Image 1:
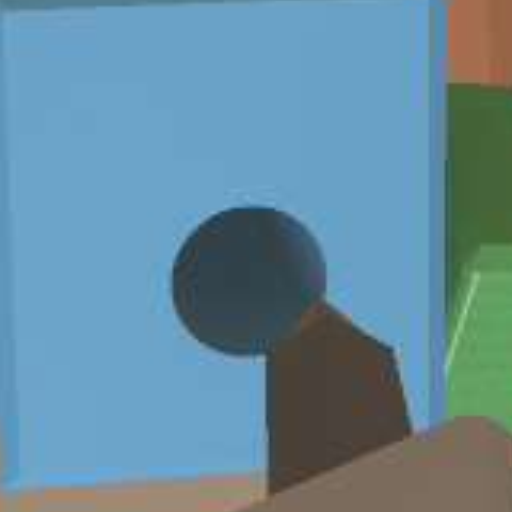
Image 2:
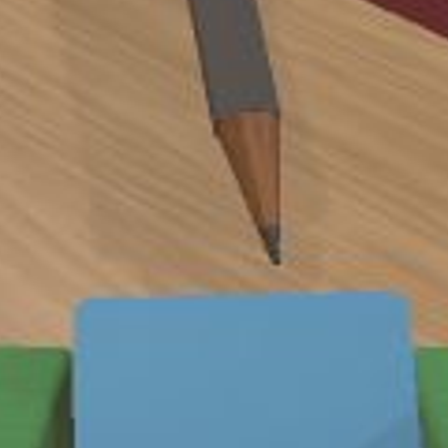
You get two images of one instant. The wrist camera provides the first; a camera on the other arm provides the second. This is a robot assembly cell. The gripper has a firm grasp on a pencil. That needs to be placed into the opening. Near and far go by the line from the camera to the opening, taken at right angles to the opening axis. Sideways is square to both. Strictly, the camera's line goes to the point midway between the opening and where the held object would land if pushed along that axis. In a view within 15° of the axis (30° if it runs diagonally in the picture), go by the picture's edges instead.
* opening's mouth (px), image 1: (249, 281)
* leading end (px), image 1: (320, 304)
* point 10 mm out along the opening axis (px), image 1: (267, 327)
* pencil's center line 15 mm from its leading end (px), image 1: (327, 368)
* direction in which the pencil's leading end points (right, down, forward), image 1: [-0.02, -0.10, 1.00]
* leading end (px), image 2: (276, 264)
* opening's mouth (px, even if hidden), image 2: (245, 326)
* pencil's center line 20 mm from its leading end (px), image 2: (245, 115)
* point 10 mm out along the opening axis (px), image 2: (240, 244)
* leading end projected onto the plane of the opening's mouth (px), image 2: (280, 326)
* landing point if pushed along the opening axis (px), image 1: (303, 271)
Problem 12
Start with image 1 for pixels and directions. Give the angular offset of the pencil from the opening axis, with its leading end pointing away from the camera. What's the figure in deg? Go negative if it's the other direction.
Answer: 7
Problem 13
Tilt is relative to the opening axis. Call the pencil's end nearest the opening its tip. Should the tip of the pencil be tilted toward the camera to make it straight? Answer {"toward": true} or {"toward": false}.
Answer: {"toward": true}
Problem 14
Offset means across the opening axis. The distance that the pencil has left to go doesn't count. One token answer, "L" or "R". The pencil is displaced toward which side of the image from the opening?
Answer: R
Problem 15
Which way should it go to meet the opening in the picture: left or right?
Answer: Left
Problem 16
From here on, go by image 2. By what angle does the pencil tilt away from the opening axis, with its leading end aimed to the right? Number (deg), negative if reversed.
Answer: 8
